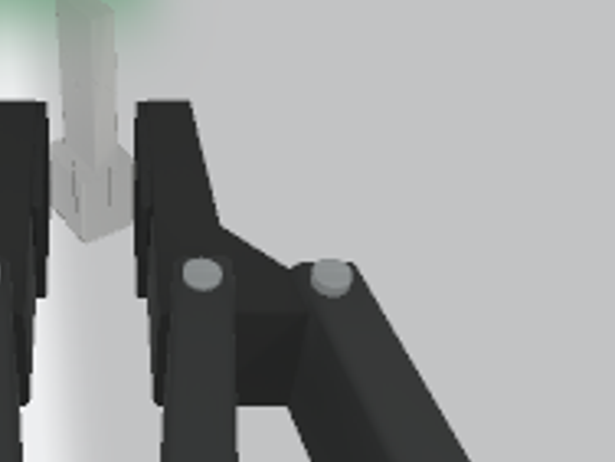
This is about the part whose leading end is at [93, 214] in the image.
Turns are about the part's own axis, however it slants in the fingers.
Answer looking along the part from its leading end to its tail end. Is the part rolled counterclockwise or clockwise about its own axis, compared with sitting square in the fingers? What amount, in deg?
30 degrees clockwise
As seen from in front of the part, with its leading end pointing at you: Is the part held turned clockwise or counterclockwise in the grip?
Clockwise
